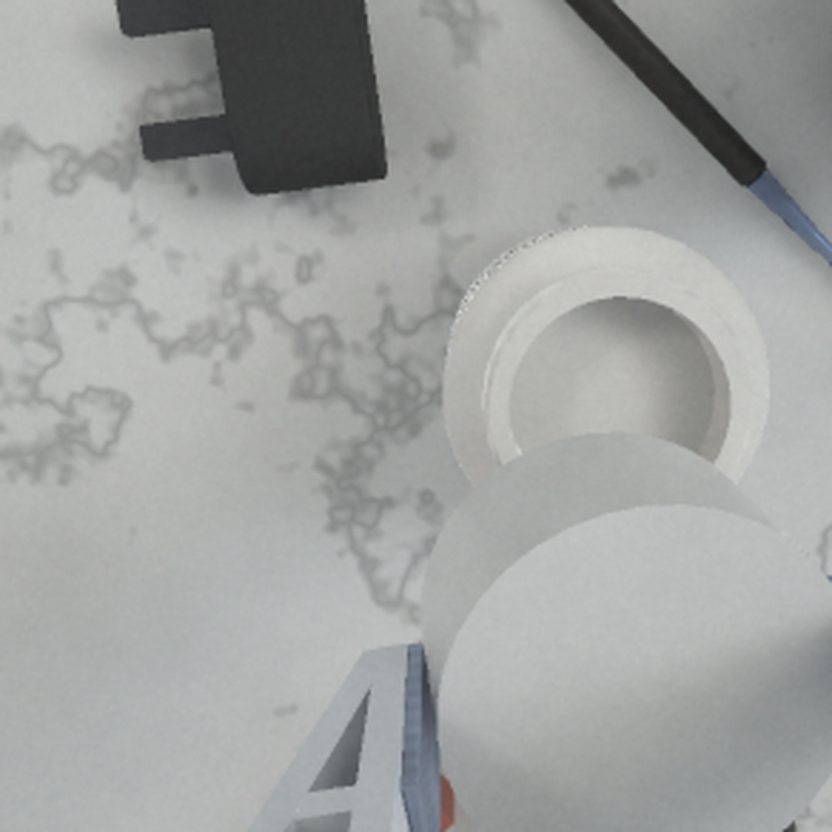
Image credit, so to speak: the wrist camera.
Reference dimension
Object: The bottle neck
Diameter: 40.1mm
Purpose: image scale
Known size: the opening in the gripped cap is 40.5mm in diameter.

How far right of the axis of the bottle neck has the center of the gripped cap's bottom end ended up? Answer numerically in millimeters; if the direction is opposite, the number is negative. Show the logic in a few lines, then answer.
Leading end at (598, 603), bottle neck at (620, 409)
Gap along the axis ≈ 34.4 mm
Pushed straight on, it lands at (573, 530)
Its miss has a component of 44.8 px left
Scale that way ≈ 6.7 px/mm
Offset = 44.8 / 6.7 = 6.7 mm
=> -6.7
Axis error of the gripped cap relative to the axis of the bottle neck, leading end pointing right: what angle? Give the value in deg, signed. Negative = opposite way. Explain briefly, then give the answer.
Leading end at (598, 603)
20 mm back along its center line: (639, 683)
If it were straight, that would be at (620, 664)
The difference has a component of 20.2 px right
At about 9.62 px/mm, that's 20.2 / 9.62 = 2.1 mm
Its rear end leans asin(2.1 / 20) = 6° that way, so its leading end points left
=> -6
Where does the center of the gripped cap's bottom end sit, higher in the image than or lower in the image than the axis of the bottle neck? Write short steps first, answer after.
Leading end at (598, 603), bottle neck at (620, 409)
Gap along the axis ≈ 34.4 mm
Pushed straight on, it lands at (573, 530)
Its miss has a component of 121.0 px down in the image
Scale that way ≈ 6.58 px/mm
Offset = 121.0 / 6.58 = 18.4 mm
=> Lower
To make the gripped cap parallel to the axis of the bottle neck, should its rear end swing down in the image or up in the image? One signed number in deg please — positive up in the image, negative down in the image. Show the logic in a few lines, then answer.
Leading end at (598, 603)
20 mm back along its center line: (639, 683)
If it were straight, that would be at (620, 664)
The difference has a component of 20.2 px down in the image
At about 9.11 px/mm, that's 20.2 / 9.11 = 2.2 mm
Its rear end leans asin(2.2 / 20) = 6° that way, so its leading end points up in the image
=> +6
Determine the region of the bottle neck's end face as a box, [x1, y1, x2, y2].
[490, 277, 750, 535]
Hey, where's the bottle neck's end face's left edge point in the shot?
(489, 409)
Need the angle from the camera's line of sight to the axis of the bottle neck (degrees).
11
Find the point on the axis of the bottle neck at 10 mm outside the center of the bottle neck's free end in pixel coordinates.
(629, 420)
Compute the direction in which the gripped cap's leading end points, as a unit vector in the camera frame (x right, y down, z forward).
[-0.13, -0.30, 0.94]
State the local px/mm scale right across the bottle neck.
6.8
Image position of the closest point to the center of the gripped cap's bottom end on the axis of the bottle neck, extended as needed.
(658, 453)
